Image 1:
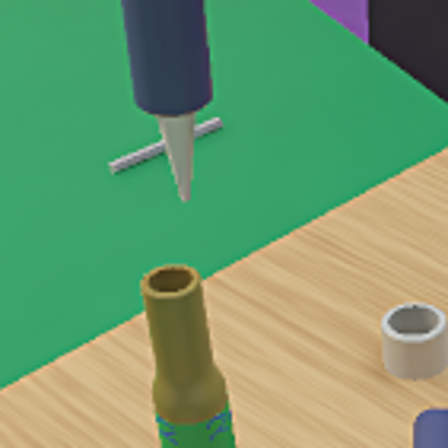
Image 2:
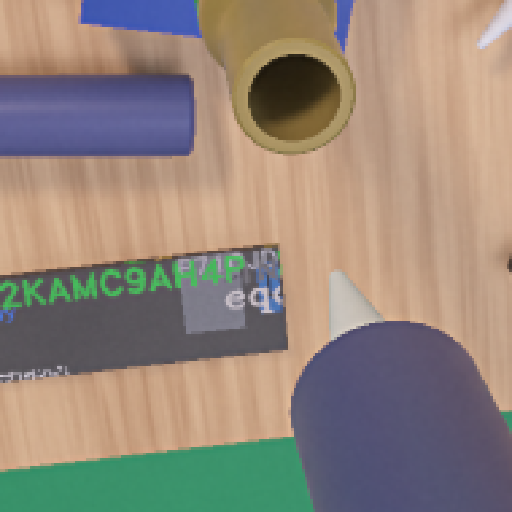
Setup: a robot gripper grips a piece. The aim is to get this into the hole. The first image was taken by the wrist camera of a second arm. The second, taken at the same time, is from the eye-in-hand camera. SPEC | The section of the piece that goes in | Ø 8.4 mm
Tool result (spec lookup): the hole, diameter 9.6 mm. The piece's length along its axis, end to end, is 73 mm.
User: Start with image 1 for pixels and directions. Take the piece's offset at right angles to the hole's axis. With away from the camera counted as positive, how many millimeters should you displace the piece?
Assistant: 7.5 mm
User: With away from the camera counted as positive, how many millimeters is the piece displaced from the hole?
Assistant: -7.5 mm
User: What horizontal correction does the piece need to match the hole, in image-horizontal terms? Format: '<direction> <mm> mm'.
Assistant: left 5.7 mm
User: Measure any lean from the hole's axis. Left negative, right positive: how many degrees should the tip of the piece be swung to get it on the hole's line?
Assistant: 2°
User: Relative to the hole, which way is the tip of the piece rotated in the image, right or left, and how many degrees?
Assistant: Left, 2 degrees
